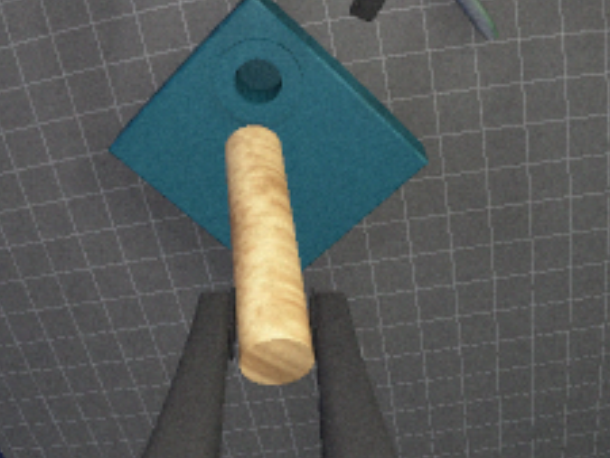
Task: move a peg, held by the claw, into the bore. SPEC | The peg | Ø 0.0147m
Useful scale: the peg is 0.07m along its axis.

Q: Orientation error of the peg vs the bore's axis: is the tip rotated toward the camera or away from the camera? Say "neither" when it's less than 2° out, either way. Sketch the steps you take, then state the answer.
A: Tip at [252, 148]
50 mm back along its center line: [268, 287]
If it were straight, that would be at [232, 243]
The difference has a component of 39.5 px away from the camera
At about 4.1 px/mm, that's 39.5 / 4.1 = 9.6 mm
Its back end leans asin(9.6 / 50) = 11° that way, so its tip points toward the camera
Final answer: Toward
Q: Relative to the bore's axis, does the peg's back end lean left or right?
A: Right
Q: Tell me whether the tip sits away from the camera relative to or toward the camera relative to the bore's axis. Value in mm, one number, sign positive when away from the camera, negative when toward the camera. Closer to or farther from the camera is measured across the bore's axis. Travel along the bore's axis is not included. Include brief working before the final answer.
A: Tip at [252, 148], bore at [257, 81]
Gap along the axis ≈ 62.0 mm
Pushed straight in, it lands at [268, 78]
Its miss has a component of 5.4 px toward the camera
Scale that way ≈ 2.81 px/mm
Offset = 5.4 / 2.81 = 1.9 mm
Final answer: -1.9
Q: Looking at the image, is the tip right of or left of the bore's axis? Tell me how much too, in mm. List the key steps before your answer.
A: Tip at [252, 148], bore at [257, 81]
Gap along the axis ≈ 62.0 mm
Pushed straight in, it lands at [268, 78]
Its miss has a component of 9.8 px right
Scale that way ≈ 2.98 px/mm
Offset = 9.8 / 2.98 = 3.3 mm
Final answer: 3.3 mm right
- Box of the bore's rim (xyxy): [234, 58, 281, 104]
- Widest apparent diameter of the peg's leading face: 56 px
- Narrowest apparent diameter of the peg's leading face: 45 px
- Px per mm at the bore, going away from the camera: 2.8
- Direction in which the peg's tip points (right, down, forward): [-0.09, -0.72, 0.69]
